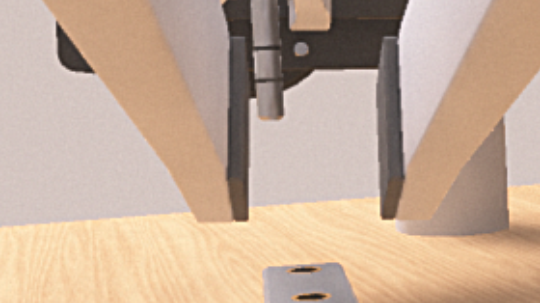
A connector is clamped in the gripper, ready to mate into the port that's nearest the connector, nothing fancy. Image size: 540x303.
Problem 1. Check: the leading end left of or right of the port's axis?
left
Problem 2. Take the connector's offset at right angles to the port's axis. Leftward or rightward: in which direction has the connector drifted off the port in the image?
Leftward
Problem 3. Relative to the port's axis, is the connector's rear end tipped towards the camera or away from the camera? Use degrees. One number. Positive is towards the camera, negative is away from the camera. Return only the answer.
-1
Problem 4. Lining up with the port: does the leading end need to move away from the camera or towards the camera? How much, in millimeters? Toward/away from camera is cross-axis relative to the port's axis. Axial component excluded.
Can't tell exactly from this view: probably between 4.0 mm towards and 8.0 mm away. I'd look again from closer, or from another side.
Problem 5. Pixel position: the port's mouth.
(304, 270)
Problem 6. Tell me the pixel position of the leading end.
(271, 120)
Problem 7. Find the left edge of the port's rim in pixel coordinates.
(290, 271)
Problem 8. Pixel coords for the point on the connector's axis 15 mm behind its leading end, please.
(267, 56)
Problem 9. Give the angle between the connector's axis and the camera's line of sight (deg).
88
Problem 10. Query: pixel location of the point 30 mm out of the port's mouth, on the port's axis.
(297, 146)
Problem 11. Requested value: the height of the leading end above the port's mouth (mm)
36.8
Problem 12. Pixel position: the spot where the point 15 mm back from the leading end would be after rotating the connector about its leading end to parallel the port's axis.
(267, 56)
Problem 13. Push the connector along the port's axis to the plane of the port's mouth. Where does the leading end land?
(279, 273)
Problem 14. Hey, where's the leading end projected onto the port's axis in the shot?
(296, 118)
